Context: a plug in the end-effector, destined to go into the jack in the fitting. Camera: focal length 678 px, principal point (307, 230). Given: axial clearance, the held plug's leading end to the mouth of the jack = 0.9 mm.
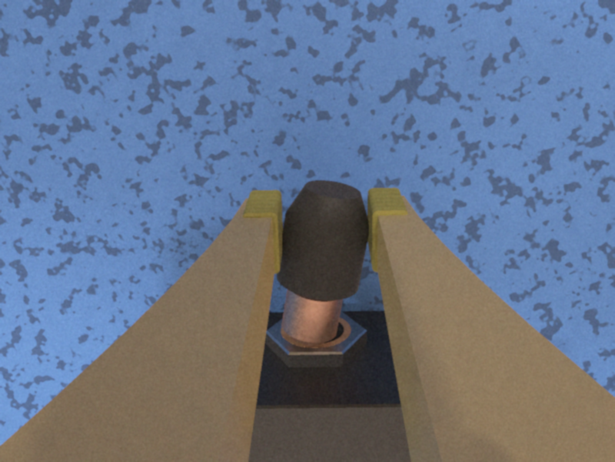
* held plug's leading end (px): (307, 335)
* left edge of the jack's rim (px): (287, 330)
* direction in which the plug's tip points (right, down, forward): [-0.15, 0.92, 0.35]
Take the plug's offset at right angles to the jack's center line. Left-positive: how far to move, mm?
-1.9 mm
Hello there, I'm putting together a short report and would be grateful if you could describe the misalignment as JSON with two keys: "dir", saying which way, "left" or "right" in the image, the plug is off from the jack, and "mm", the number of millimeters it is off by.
{"dir": "left", "mm": 1.9}
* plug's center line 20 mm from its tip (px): (321, 256)
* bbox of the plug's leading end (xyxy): [288, 325, 326, 345]
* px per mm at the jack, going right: 4.2
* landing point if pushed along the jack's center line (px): (308, 338)
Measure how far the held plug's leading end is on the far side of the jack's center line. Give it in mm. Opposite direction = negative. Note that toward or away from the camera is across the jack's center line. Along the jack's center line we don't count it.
-4.1
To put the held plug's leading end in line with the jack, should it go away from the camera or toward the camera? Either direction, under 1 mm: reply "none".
away
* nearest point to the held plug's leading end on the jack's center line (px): (315, 326)
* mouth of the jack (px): (315, 329)
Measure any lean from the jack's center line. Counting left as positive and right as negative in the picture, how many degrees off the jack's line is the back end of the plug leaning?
-10°
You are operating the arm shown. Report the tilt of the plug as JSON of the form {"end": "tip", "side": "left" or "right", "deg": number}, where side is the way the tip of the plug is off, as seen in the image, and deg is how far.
{"end": "tip", "side": "left", "deg": 10}
